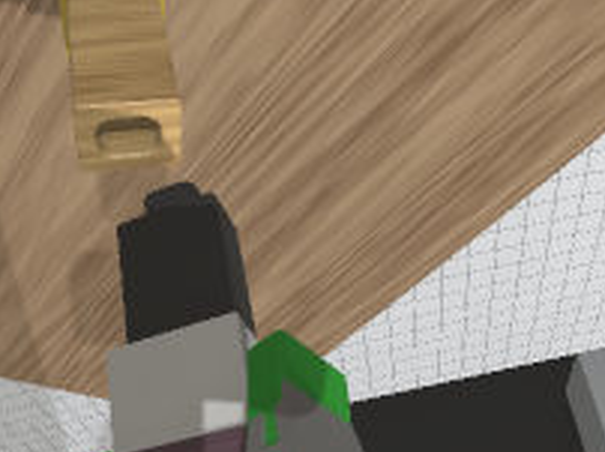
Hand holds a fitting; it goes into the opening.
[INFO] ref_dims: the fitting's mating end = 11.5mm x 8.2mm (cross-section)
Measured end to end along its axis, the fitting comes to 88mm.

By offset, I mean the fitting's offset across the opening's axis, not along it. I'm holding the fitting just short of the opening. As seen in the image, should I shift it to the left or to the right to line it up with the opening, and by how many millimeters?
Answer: To the left, 7.2 mm
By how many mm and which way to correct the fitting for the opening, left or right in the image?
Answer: 7.2 mm left
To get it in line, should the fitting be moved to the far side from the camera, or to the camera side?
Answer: To the camera side, 8.1 mm.
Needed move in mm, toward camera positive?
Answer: 8.1 mm
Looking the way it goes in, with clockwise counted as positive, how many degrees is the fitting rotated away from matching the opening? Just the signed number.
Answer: -24
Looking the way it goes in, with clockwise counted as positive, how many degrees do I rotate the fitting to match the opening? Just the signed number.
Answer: +24
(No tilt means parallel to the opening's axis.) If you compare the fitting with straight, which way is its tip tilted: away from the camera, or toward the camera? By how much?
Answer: Toward the camera, 4 degrees
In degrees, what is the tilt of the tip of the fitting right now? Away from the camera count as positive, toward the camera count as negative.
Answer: -4°
